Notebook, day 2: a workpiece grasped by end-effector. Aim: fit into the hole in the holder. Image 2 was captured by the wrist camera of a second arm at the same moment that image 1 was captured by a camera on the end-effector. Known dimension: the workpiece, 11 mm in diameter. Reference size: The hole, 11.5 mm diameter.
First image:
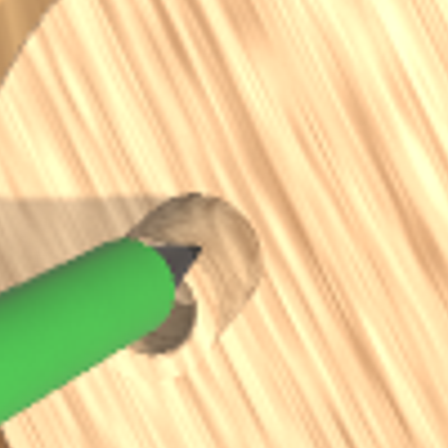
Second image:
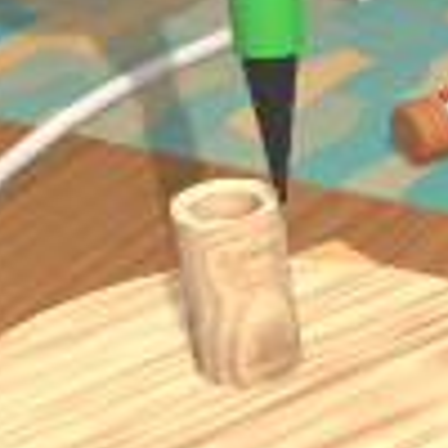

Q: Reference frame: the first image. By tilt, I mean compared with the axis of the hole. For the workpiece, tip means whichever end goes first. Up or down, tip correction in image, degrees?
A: Up 3.3°
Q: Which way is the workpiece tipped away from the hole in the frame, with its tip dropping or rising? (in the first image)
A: dropping
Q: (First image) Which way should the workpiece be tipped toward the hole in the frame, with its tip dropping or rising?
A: rising
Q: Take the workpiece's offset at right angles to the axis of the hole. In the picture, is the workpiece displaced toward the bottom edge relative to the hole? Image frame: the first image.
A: No
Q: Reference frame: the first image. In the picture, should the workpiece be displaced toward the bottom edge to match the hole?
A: Yes
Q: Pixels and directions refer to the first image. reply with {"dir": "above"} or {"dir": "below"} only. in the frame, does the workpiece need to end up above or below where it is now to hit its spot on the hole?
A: {"dir": "below"}
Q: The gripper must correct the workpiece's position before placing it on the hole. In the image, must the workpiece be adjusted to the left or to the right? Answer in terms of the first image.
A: To the left
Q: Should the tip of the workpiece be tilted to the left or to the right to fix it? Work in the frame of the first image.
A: The tip should be tilted to the left.
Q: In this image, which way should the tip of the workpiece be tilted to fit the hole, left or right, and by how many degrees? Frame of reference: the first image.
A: Left, 5.0 degrees
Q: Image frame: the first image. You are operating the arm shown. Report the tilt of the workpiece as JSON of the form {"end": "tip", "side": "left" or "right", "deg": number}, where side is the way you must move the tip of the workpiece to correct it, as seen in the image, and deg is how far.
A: {"end": "tip", "side": "left", "deg": 5.0}
